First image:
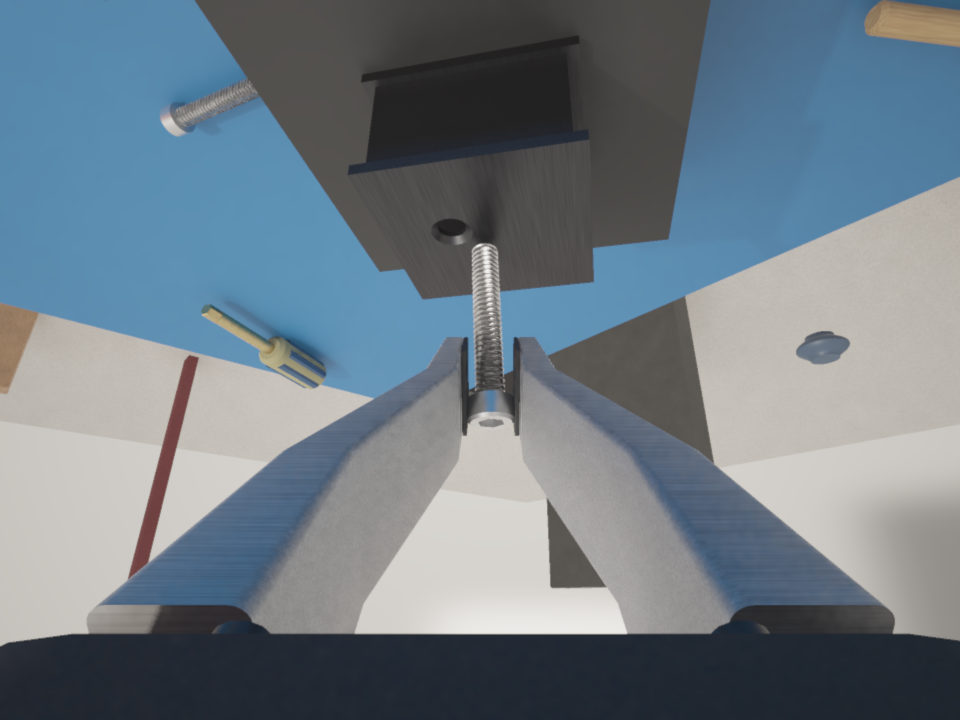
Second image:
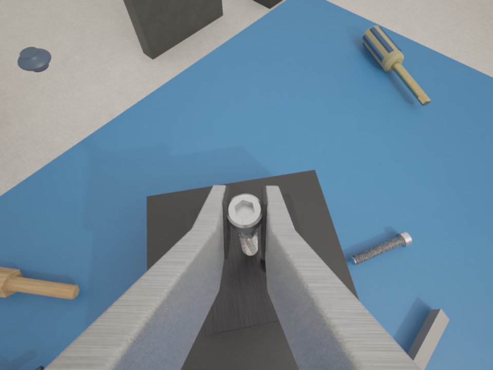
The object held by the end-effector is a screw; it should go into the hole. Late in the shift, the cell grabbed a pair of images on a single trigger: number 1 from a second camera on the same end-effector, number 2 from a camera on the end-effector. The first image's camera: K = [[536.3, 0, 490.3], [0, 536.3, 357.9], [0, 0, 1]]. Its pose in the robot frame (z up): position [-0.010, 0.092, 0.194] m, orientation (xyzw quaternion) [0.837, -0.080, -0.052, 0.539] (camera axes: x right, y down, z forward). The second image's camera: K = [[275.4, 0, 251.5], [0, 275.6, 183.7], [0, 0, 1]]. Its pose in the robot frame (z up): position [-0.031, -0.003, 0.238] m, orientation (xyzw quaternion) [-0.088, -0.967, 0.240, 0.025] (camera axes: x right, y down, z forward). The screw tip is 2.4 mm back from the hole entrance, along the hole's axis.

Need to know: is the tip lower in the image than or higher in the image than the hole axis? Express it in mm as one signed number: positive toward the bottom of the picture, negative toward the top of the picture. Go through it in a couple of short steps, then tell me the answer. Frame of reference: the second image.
Tip at (250, 248), hole at (268, 260)
Gap along the axis ≈ 2.4 mm
Pushed straight in, it lands at (250, 249)
Its miss has a component of 11.3 px toward the top of the picture
Scale that way ≈ 1.96 px/mm
Offset = 11.3 / 1.96 = 5.8 mm
Answer: -5.8
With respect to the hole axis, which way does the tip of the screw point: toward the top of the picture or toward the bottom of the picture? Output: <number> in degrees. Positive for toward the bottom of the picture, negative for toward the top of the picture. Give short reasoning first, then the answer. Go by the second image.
Tip at (250, 248)
50 mm back along its center line: (245, 214)
If it were straight, that would be at (250, 210)
The difference has a component of 3.3 px toward the bottom of the picture
At about 2.67 px/mm, that's 3.3 / 2.67 = 1.2 mm
Its back end leans asin(1.2 / 50) = 1° that way, so its tip points toward the top of the picture
Answer: -1
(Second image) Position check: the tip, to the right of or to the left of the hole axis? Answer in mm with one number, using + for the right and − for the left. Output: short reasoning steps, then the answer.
Tip at (250, 248), hole at (268, 260)
Gap along the axis ≈ 2.4 mm
Pushed straight in, it lands at (250, 249)
Its miss has a component of 18.6 px to the left
Scale that way ≈ 1.95 px/mm
Offset = 18.6 / 1.95 = 9.5 mm
Answer: -9.5
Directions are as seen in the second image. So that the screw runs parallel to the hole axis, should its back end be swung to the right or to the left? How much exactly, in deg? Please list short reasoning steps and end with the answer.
Tip at (250, 248)
50 mm back along its center line: (245, 214)
If it were straight, that would be at (250, 210)
The difference has a component of 5.1 px to the left
At about 2.86 px/mm, that's 5.1 / 2.86 = 1.8 mm
Its back end leans asin(1.8 / 50) = 2° that way, so its tip points to the right
Answer: 2° right
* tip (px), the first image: (484, 250)
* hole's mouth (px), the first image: (451, 232)
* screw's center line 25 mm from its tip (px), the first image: (487, 322)
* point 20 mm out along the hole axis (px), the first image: (449, 290)
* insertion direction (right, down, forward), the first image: [0.00, -0.91, 0.41]
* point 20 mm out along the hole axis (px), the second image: (271, 250)
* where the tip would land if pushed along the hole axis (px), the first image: (484, 244)
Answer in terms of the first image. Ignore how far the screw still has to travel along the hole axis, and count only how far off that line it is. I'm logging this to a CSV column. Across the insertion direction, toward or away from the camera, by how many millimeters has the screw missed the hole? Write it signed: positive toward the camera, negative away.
-5.2
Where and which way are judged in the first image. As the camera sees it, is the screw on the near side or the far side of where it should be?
the far side
